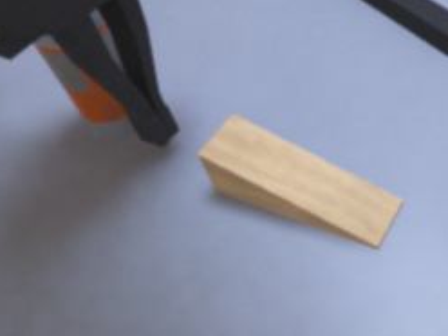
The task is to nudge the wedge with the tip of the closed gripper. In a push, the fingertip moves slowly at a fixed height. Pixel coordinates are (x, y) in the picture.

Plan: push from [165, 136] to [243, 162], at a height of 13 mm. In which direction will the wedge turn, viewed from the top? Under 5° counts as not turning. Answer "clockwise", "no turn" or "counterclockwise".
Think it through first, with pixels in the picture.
In the picture, it goes mostly right.
The center of mass is at [282, 177].
The push's line passes through the center of mass.
Pushing right, through the center of mass, slides it with almost no turn.
Answer: no turn
